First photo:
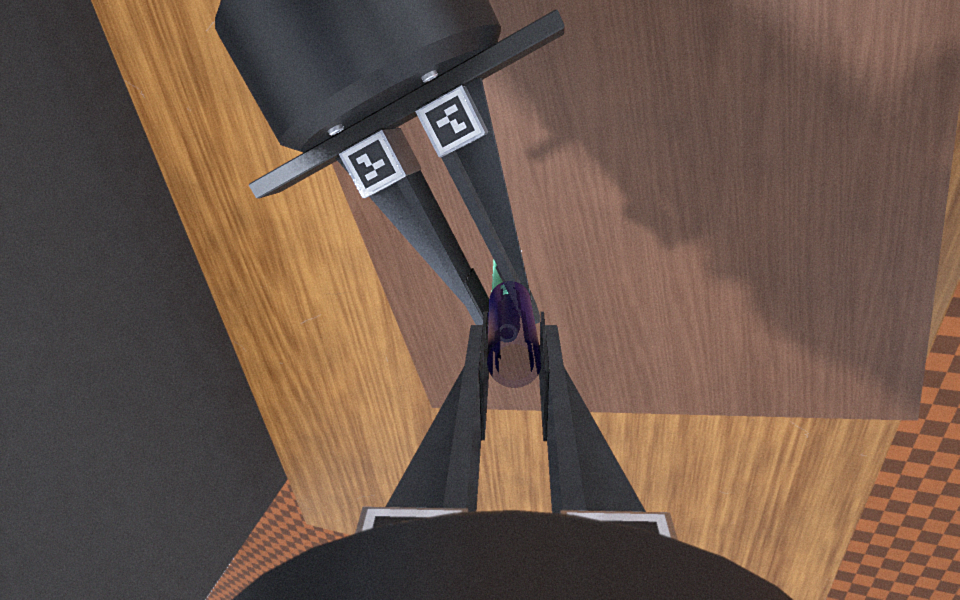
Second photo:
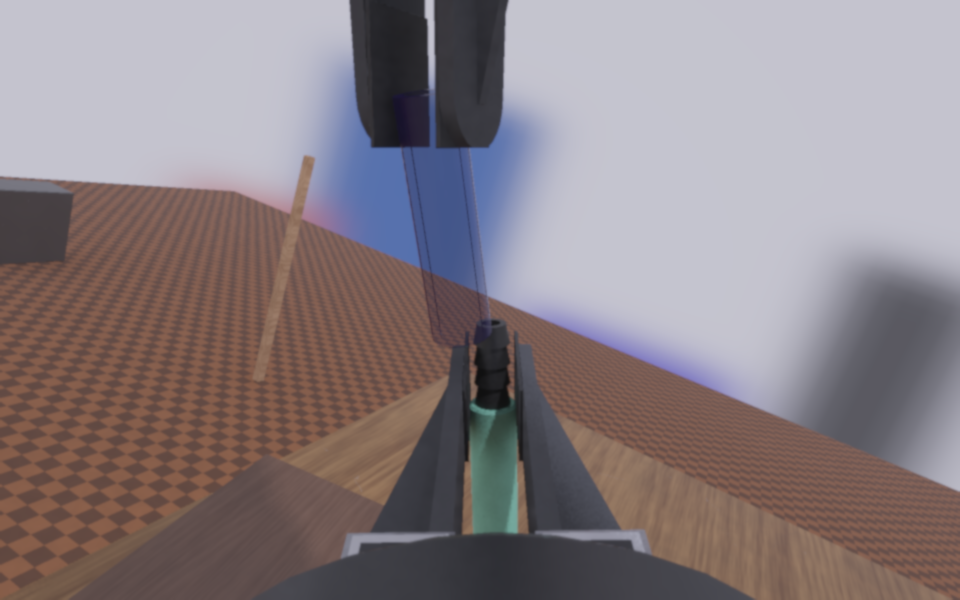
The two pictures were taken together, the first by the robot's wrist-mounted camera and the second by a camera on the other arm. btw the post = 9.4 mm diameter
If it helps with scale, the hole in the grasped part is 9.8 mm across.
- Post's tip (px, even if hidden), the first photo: [507, 333]
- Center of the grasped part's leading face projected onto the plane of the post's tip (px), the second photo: [462, 339]
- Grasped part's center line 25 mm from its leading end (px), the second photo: [447, 230]
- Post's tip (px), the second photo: [491, 322]
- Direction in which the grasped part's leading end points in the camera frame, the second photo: [0.12, 0.91, 0.40]
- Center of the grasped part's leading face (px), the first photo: [509, 300]
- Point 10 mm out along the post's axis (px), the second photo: [490, 283]

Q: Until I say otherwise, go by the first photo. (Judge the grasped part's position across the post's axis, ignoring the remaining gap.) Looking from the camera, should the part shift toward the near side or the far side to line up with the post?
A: Far side
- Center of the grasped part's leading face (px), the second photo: [462, 334]
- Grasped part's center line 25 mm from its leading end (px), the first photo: [511, 325]

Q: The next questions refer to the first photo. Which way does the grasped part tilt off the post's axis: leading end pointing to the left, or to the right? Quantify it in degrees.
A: 1.2° left

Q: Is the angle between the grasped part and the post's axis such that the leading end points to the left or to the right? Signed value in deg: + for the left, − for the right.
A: 1.2
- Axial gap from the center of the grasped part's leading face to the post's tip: 1.2 mm

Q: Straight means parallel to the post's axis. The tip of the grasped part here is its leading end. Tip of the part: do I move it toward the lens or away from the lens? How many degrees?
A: Toward the lens, 9.1°
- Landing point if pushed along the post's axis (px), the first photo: [509, 299]
